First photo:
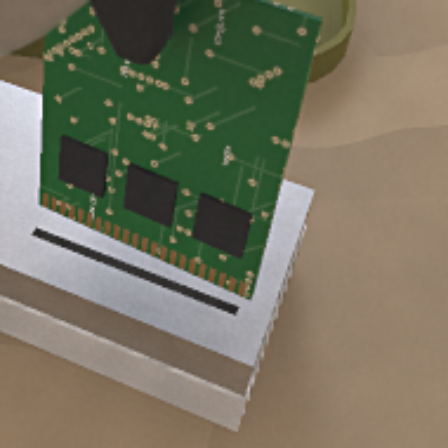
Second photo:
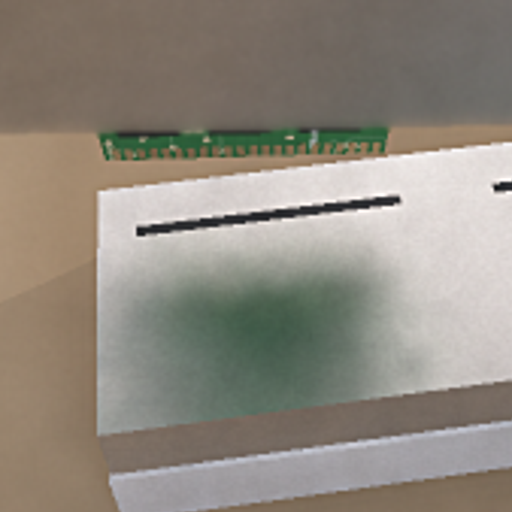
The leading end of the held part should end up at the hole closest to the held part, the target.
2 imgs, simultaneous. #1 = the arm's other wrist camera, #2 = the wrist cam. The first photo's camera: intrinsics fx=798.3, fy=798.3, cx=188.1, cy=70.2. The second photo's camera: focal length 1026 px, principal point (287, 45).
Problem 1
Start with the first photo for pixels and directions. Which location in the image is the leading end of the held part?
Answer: (141, 248)
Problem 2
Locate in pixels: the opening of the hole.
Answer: (132, 270)
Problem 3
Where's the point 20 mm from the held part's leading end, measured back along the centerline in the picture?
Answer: (152, 168)
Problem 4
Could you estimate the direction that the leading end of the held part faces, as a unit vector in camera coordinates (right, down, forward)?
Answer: [-0.13, 0.83, 0.54]
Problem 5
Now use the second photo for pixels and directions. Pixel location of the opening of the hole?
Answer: (269, 215)
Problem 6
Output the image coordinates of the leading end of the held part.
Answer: (245, 152)
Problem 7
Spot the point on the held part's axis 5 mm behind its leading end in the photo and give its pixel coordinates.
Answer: (245, 138)
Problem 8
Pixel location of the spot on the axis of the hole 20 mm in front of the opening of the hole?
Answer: (264, 140)
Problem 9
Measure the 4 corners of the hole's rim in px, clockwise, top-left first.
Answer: (135, 226), (399, 194), (402, 204), (135, 236)
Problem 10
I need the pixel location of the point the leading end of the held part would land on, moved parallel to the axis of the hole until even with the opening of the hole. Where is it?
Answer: (250, 204)
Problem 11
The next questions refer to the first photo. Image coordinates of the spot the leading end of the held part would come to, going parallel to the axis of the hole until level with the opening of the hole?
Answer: (140, 286)
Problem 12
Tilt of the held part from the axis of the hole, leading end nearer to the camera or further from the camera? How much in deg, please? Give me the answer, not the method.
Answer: 12 degrees nearer
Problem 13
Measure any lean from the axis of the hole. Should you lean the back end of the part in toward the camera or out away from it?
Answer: toward
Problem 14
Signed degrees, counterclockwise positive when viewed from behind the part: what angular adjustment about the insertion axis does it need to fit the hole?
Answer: +5
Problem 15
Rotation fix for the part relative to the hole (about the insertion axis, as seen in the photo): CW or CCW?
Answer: CCW
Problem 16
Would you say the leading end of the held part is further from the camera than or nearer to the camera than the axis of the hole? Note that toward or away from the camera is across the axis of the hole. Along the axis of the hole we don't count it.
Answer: Nearer
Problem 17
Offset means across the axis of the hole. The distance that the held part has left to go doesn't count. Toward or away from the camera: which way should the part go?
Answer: Away from the camera
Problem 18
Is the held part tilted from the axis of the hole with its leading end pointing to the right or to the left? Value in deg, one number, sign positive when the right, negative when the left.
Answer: -4
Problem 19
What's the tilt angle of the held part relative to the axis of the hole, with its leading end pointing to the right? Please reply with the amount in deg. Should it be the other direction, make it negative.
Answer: -4
